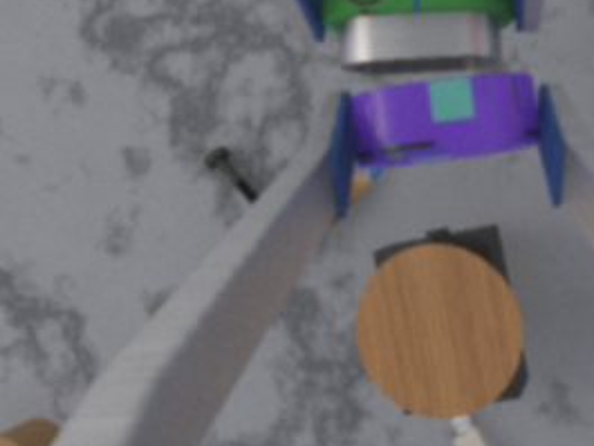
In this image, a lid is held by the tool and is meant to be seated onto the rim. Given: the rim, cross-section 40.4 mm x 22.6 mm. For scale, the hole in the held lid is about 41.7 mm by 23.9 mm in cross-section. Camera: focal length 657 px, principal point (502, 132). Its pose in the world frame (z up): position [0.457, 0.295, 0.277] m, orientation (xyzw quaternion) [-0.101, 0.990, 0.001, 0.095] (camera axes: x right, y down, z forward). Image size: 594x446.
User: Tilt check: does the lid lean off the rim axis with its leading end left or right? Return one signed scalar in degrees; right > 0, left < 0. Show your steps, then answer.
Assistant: Leading end at (442, 89)
10 mm back along its center line: (447, 129)
If it were straight, that would be at (444, 129)
The difference has a component of 3.4 px right
At about 4.06 px/mm, that's 3.4 / 4.06 = 0.8 mm
Its tail end leans asin(0.8 / 10) = 5° that way, so its leading end points left
=> -5

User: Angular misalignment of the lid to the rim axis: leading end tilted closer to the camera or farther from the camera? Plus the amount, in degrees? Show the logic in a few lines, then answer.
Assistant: If it were straight, the lid would be seen about 82° from end-on
It's seen about 80° from end-on
Its tail end leans 82 - 80 = 2° closer to the camera, so its leading end points farther from the camera
=> 2° farther

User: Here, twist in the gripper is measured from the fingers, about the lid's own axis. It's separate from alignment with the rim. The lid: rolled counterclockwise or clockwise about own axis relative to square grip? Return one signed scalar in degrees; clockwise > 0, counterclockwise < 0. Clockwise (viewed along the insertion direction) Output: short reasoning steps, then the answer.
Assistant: Across its leading end, its midline runs from (350, 100) to (532, 78)
Square in the fingers, that would run from (350, 100) to (532, 78)
So it's rolled about 0°
=> 0

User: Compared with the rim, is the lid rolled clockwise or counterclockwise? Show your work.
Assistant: Across its leading end, its midline runs from (350, 100) to (532, 78)
Matched to the rim, that would run from (352, 102) to (532, 76)
So it's rolled about 5° clockwise
=> clockwise

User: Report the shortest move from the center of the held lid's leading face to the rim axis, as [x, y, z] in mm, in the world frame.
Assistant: [5.1, 1.4, -1.0]

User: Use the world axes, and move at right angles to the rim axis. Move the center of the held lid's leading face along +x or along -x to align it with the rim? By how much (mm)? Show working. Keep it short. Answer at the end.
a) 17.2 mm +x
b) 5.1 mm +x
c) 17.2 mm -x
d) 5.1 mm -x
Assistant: Move right ≈ -4.8 mm, along [-0.93, -0.24, -0.29]
Move farther from the camera ≈ 2.4 mm, along [0.27, 0.11, -0.96]
x: -4.8 × -0.93 + 2.4 × 0.27 = 5.1 mm
=> b

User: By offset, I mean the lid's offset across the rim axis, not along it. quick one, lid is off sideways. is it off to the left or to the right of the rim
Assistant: to the right

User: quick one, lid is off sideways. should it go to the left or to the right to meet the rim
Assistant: to the left

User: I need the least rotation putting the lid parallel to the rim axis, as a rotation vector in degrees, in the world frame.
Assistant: [0, 0, -5]
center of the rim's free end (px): (422, 65)
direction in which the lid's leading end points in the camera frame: [-0.14, -0.99, 0.09]
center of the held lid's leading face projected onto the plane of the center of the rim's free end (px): (441, 63)
